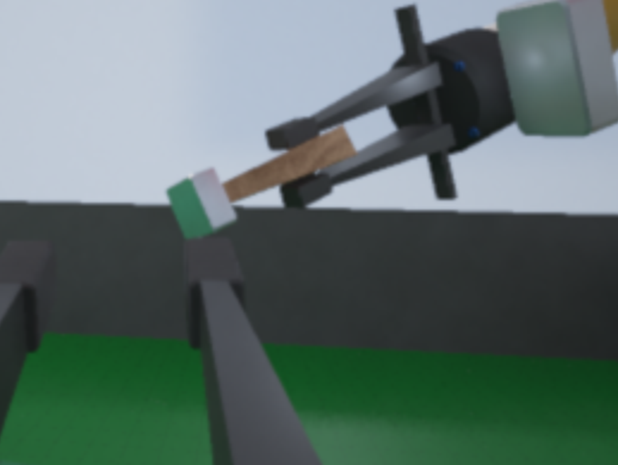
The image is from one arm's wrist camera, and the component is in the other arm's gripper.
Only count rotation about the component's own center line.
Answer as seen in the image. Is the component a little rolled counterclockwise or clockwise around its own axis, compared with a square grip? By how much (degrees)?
17 degrees counterclockwise

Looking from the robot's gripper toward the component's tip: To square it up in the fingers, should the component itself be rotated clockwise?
no

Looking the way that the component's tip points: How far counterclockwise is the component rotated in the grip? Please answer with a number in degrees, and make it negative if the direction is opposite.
-17
